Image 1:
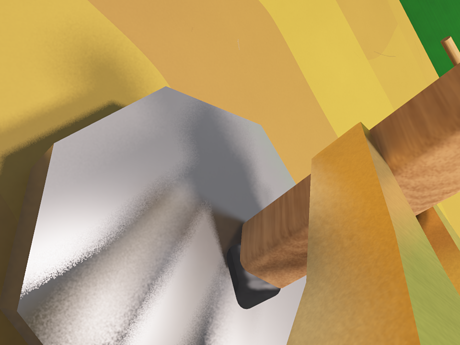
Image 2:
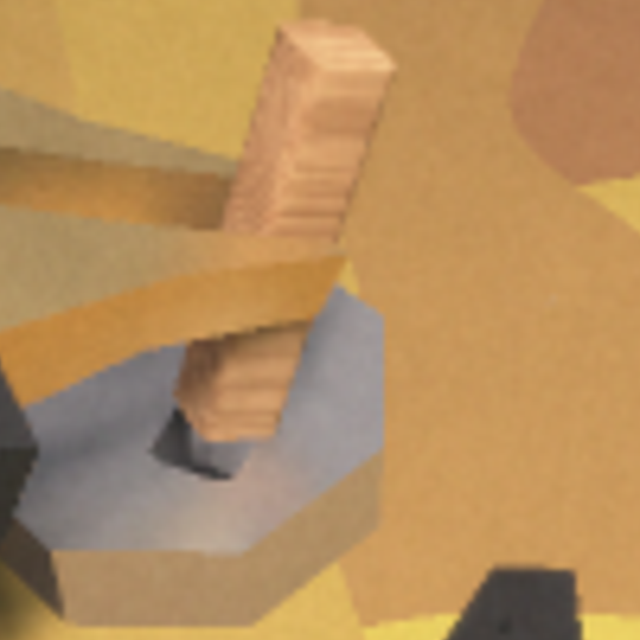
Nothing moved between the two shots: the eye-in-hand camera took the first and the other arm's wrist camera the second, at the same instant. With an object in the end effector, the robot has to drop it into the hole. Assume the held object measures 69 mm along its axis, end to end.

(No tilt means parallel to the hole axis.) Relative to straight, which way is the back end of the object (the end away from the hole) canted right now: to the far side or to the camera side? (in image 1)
Far side
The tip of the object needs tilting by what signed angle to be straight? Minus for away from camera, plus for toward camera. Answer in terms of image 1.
-6°
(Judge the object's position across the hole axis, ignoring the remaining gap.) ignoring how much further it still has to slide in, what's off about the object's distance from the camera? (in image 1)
it's too far
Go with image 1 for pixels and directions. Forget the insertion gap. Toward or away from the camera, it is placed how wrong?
Too far away from the camera
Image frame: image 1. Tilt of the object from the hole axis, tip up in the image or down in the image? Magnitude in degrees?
Down, 21 degrees
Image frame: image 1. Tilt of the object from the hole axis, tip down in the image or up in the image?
Down
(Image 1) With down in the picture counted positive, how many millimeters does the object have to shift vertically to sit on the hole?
4.0 mm
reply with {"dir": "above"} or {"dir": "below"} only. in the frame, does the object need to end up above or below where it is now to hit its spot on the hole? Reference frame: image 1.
{"dir": "below"}
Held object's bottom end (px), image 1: x=263, y=254
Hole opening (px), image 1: x=255, y=270
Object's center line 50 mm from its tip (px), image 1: x=444, y=138
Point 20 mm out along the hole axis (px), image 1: x=314, y=268
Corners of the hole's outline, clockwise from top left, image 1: x=223, y=248, x=268, y=233, x=284, y=291, x=240, y=313
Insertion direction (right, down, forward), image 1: [-0.60, 0.22, 0.76]
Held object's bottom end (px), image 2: x=224, y=412
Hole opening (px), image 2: x=208, y=437
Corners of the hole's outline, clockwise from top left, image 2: x=187, y=391, x=271, y=418, x=230, y=485, x=144, y=456
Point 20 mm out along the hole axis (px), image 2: x=200, y=356
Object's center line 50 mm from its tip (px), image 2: x=303, y=155
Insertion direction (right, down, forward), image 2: [-0.02, 0.63, 0.78]
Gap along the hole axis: 3.2 mm
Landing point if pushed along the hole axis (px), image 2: x=225, y=424
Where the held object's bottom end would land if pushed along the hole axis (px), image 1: x=255, y=255
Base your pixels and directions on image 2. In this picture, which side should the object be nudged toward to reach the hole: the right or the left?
It should be nudged toward the left.
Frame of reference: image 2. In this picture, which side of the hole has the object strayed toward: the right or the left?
It has strayed toward the right.
